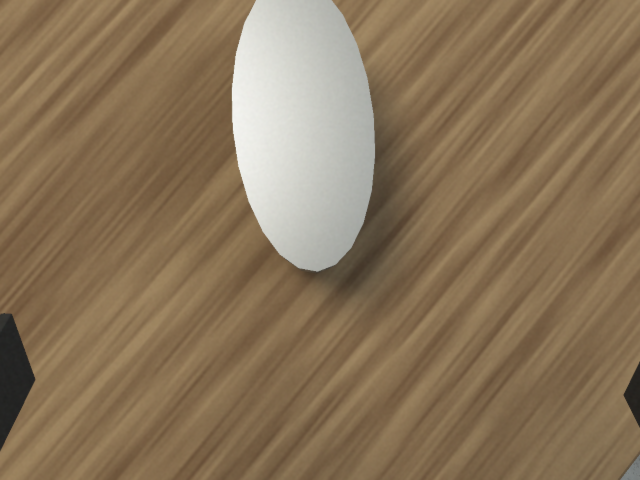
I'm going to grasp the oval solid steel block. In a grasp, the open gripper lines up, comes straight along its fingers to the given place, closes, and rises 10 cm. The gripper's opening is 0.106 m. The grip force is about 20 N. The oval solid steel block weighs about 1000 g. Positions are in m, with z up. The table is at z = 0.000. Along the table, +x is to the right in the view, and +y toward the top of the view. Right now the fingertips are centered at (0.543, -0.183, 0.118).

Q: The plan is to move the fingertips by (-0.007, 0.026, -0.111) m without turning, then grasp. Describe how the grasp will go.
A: It slips out of the fingers as they lift.
